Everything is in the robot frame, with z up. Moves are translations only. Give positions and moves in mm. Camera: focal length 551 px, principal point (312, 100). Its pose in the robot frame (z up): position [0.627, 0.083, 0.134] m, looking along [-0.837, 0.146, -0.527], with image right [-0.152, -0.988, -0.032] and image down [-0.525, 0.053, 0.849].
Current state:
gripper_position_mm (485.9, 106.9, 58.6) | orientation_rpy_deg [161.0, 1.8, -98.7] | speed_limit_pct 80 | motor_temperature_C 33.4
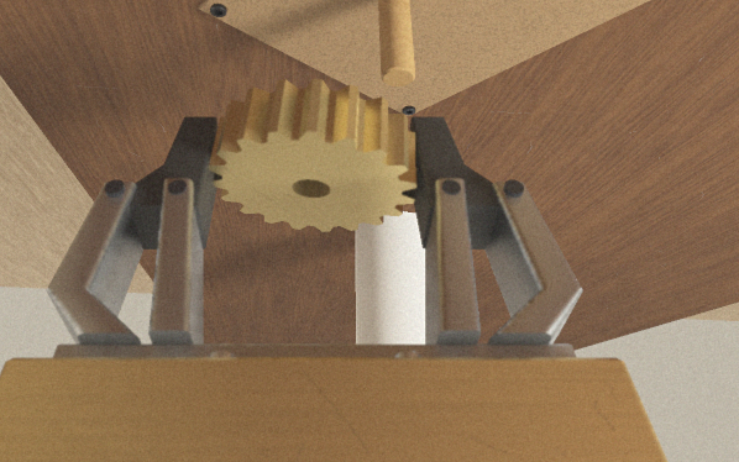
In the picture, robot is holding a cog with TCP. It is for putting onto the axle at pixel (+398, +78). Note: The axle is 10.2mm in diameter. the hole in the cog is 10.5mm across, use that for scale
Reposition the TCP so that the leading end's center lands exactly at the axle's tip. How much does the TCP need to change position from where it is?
(0.1, -24.3, -19.6)

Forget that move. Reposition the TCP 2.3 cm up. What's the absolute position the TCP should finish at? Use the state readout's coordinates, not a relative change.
(485.9, 106.9, 81.6)
